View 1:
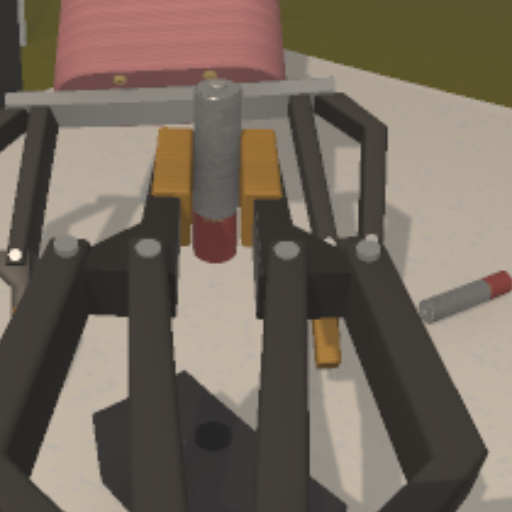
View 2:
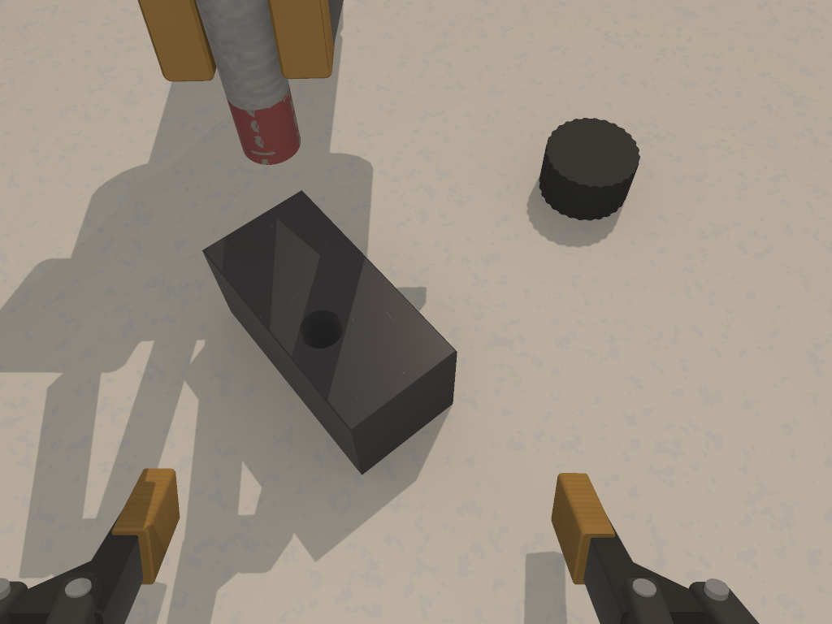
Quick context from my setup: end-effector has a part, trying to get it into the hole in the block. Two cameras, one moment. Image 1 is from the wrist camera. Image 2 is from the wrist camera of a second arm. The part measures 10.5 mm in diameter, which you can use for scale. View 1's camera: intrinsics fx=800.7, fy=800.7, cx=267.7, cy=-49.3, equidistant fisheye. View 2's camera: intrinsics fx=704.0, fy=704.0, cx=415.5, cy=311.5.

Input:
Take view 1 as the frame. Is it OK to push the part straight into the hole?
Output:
Yes. It's lined up and straight, so guide it straight in.

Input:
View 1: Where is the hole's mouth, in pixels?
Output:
[213, 436]

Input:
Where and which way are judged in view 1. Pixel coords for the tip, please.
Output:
[215, 251]

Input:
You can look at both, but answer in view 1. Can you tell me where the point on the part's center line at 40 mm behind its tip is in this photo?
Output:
[217, 104]

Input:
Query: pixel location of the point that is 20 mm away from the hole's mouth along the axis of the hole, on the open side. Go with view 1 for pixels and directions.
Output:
[213, 390]

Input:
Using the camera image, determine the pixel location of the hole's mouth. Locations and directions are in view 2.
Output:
[321, 329]

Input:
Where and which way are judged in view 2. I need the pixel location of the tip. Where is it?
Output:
[272, 144]

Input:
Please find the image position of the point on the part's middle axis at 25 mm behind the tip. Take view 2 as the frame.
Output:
[240, 25]

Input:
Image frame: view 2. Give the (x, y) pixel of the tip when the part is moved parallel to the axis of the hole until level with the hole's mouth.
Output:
[321, 329]

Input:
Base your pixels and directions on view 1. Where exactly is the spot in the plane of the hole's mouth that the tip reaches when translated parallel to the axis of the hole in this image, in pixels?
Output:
[213, 435]
